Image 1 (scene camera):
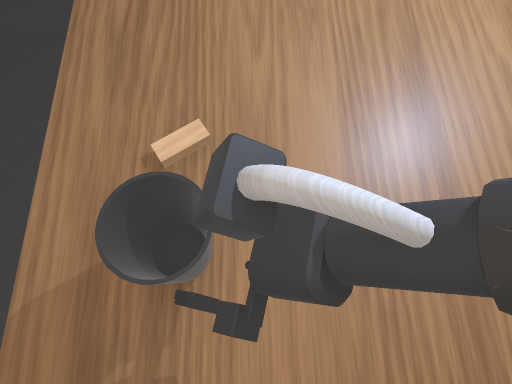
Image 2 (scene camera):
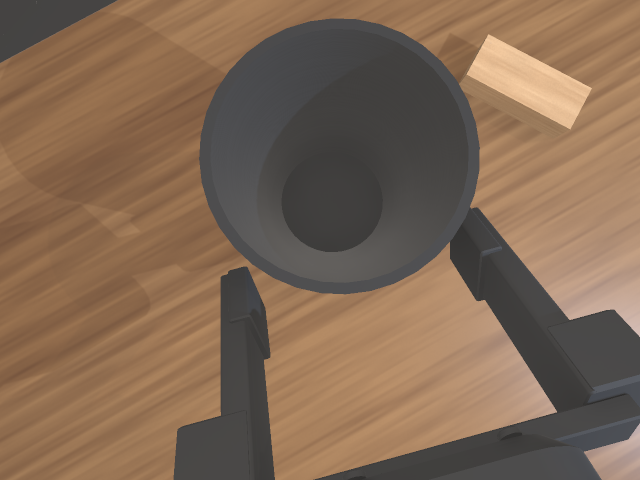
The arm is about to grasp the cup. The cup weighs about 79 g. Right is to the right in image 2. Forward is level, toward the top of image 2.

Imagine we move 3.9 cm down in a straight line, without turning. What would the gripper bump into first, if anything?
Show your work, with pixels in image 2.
Path of the gripper's tip: (353, 261) to (347, 263)
Height above the table: 6.8 cm to 2.9 cm
Nothing is in the way.
Answer: Nothing
